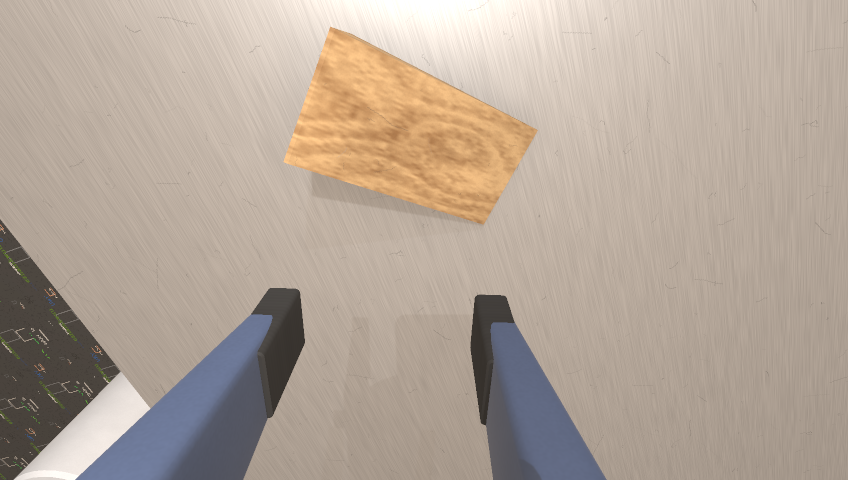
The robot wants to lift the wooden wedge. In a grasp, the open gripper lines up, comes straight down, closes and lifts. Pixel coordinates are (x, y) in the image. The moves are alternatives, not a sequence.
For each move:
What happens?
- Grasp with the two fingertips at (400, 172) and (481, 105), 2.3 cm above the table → A finger hits the wooden wedge on the way in.
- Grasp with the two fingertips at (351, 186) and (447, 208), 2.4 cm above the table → A finger hits the wooden wedge on the way in.
